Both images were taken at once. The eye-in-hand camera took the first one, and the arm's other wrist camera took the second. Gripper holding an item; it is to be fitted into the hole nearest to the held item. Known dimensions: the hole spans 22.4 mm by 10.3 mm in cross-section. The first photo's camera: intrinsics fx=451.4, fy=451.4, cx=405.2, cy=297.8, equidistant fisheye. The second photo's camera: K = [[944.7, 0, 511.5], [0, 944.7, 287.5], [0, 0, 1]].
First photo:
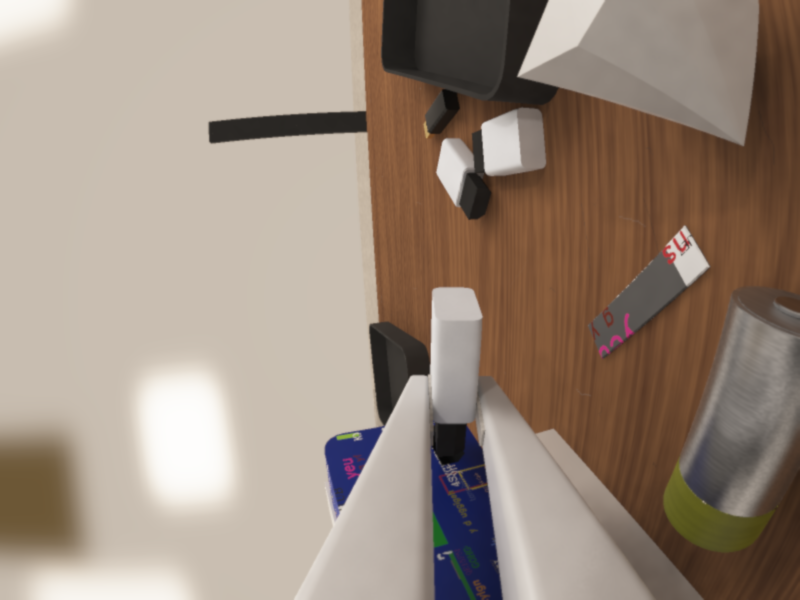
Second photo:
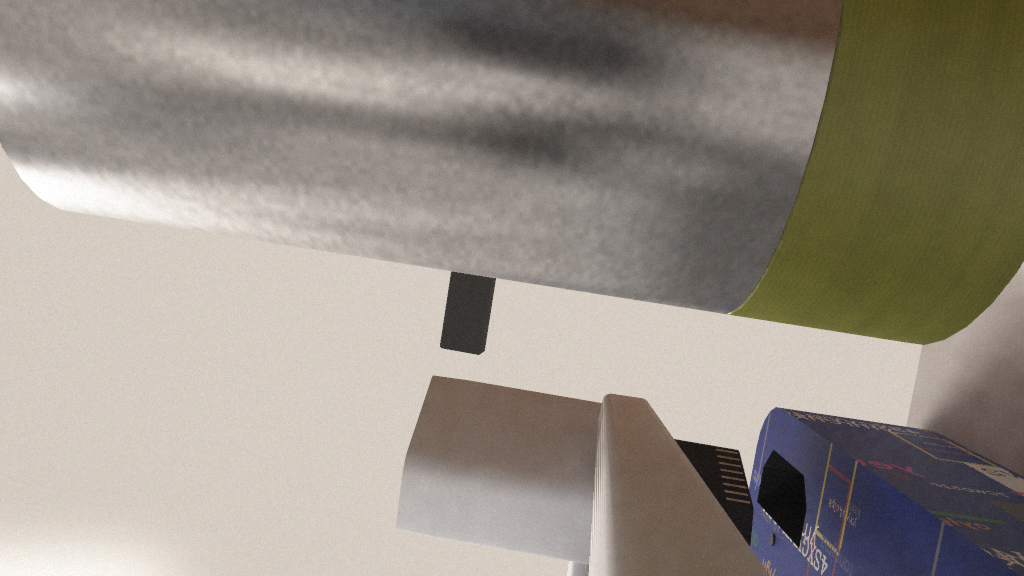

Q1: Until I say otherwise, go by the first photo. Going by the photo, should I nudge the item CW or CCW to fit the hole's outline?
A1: Nudge it 18.8° CCW.

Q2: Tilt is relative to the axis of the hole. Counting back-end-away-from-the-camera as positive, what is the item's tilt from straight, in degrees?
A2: 3.3 degrees

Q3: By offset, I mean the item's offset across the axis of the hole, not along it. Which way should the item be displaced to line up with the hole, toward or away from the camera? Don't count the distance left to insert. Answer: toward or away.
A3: away

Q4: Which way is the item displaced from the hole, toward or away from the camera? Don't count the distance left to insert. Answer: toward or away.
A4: toward

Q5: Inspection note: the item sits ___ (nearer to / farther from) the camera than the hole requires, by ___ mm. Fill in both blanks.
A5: Nearer to, 6.1 mm

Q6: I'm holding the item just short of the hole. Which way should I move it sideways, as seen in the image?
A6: Left.
